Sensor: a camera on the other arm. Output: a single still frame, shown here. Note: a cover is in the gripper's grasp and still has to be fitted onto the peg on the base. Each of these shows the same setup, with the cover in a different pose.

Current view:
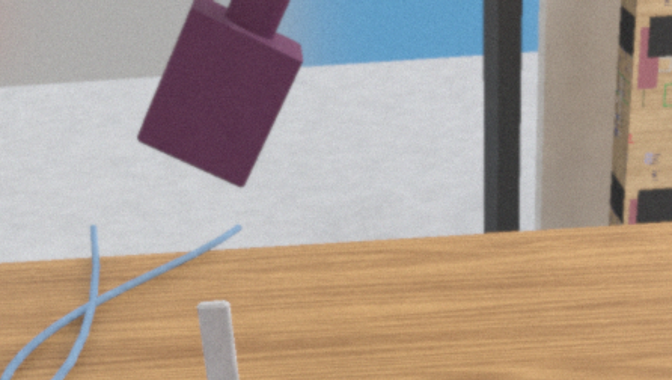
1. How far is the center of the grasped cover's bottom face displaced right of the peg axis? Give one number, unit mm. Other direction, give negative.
0

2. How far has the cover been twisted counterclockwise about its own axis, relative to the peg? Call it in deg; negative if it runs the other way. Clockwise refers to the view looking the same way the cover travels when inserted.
1
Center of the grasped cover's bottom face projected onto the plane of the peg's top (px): [212, 302]

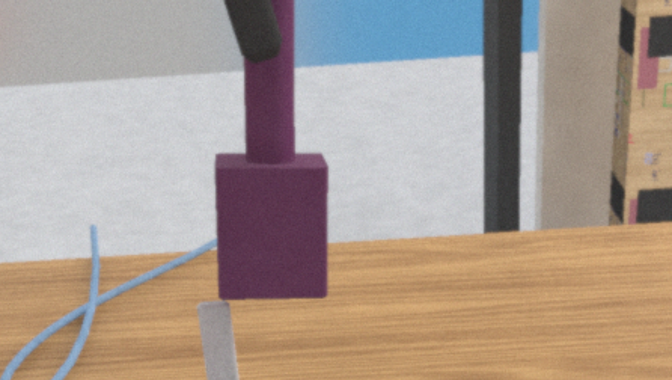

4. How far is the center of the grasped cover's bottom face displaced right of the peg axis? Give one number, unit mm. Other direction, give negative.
9

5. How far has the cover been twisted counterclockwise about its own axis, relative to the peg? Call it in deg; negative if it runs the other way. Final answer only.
3
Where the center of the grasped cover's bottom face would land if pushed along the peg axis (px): [272, 297]

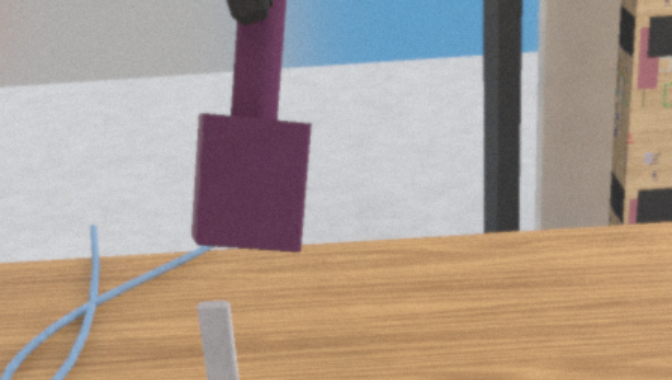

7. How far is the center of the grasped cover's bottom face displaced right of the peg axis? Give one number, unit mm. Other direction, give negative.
6

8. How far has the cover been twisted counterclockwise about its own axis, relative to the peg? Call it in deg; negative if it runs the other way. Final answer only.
9
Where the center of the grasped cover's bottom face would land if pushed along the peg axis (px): [248, 280]

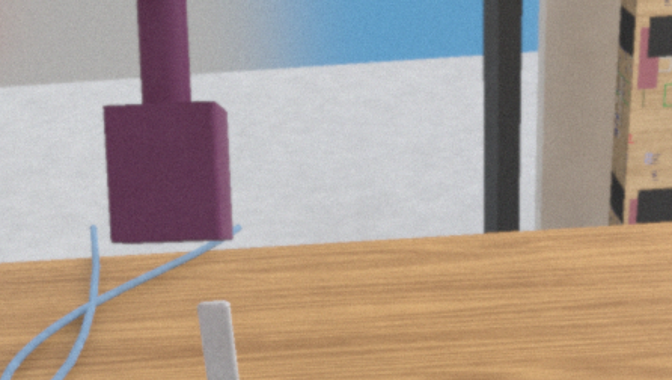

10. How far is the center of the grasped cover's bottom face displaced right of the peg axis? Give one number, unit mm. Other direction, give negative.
-5

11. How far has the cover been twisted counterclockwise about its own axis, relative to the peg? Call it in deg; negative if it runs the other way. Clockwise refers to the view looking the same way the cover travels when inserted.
-4
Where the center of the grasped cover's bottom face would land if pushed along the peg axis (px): [183, 305]

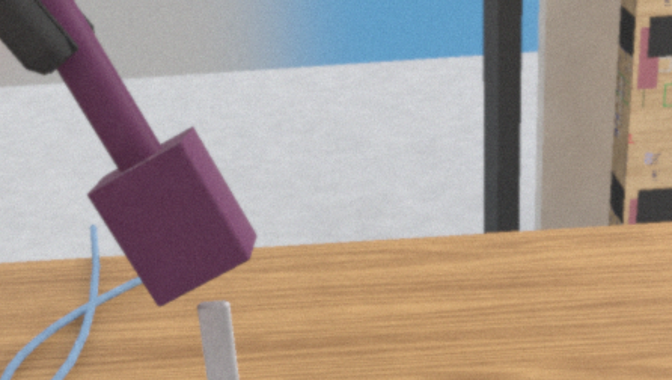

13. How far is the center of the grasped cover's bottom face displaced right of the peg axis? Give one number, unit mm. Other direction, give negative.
0

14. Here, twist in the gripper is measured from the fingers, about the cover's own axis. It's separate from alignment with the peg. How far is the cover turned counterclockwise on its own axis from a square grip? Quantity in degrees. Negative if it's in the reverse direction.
0

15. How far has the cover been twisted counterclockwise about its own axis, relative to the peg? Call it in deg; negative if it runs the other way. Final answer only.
-1
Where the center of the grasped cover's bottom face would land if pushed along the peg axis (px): [213, 299]

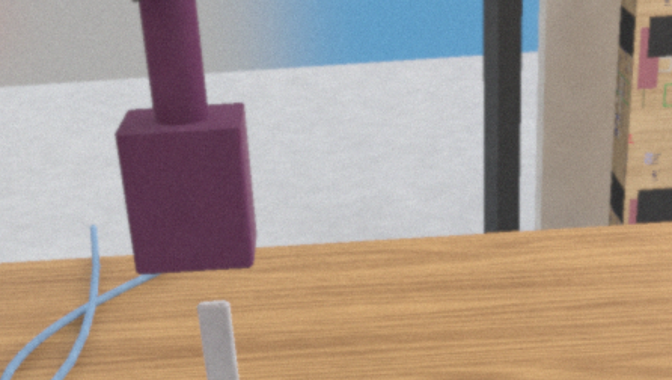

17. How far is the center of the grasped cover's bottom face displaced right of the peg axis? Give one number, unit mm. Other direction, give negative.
-1

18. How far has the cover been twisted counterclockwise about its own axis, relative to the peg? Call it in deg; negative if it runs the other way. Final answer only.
-1
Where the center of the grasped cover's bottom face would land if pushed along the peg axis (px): [208, 329]

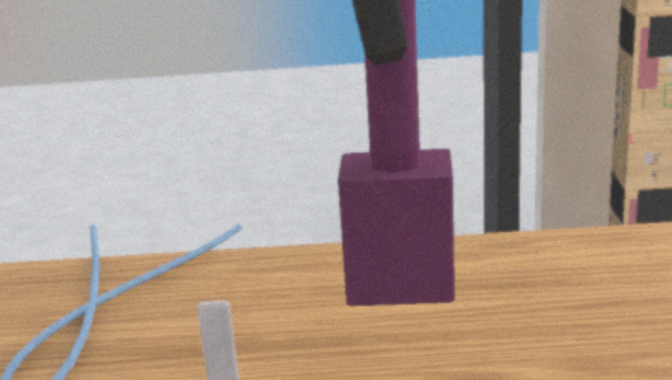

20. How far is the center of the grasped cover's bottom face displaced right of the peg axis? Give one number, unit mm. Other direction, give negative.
29

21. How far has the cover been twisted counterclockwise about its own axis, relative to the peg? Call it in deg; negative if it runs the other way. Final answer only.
-5
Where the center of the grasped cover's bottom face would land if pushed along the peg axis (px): [400, 290]
